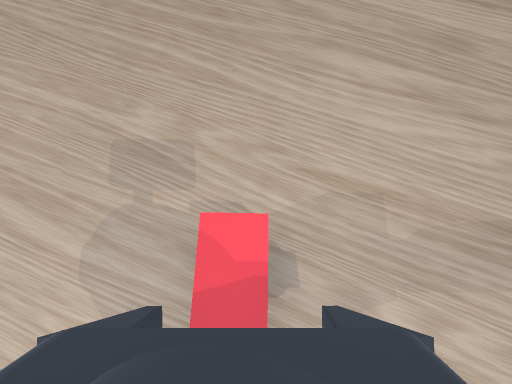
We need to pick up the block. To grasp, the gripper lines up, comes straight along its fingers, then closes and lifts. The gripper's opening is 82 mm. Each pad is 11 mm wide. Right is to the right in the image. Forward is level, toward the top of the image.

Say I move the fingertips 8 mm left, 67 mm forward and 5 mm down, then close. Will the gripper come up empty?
Yes

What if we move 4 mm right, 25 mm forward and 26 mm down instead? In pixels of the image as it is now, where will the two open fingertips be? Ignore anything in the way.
(186, 271) and (317, 271)

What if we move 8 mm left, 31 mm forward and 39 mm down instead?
(174, 264) and (295, 264)

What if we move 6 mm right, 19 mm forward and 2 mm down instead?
(179, 278) and (330, 278)

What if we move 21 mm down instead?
(173, 314) and (314, 314)

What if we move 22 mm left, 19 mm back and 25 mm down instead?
(134, 350) and (277, 350)

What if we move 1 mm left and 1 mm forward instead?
(161, 315) and (320, 315)

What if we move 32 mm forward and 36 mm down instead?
(184, 262) and (307, 261)

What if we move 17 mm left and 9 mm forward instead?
(132, 297) and (288, 297)
